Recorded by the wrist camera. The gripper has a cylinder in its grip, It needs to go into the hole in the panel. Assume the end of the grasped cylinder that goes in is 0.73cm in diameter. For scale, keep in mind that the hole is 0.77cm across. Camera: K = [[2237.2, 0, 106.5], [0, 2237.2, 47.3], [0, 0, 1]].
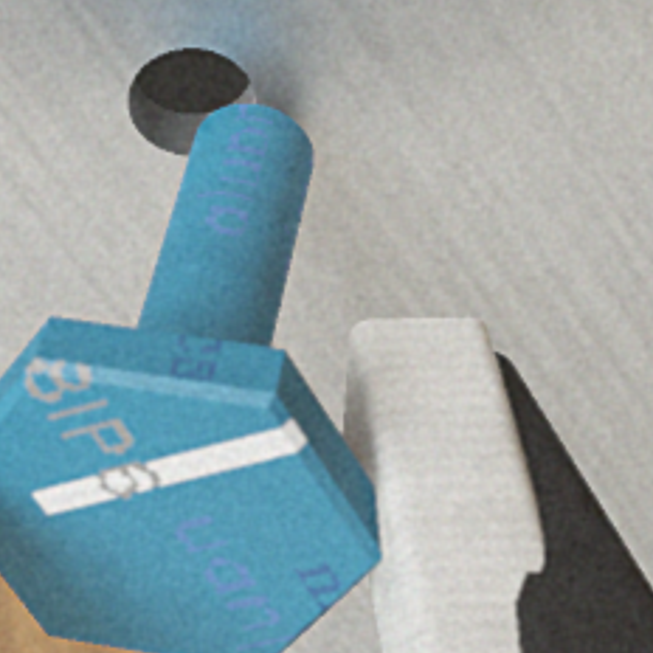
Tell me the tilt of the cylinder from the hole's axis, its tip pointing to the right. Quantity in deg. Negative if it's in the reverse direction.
10
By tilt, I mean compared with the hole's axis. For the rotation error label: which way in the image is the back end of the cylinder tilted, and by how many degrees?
Left, 10°
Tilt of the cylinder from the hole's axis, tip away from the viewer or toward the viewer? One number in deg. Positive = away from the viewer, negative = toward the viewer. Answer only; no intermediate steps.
-5
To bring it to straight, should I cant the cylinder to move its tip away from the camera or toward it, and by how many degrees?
Tip away from the camera, 5°
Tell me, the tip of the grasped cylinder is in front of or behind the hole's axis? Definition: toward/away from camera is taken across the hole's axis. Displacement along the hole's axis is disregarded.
behind
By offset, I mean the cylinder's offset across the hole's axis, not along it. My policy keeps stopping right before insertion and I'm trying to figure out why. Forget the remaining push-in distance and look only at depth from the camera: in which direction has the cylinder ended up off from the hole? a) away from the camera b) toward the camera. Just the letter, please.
a
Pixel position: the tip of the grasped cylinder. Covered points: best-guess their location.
(255, 147)
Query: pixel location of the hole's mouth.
(191, 102)
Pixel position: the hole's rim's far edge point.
(191, 156)
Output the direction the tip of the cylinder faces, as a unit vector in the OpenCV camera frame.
[0.22, -0.57, 0.79]
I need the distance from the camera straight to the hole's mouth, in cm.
13.5 cm
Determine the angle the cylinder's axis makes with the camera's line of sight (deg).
39
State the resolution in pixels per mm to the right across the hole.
16.6
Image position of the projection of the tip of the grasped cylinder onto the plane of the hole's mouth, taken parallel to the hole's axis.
(255, 128)
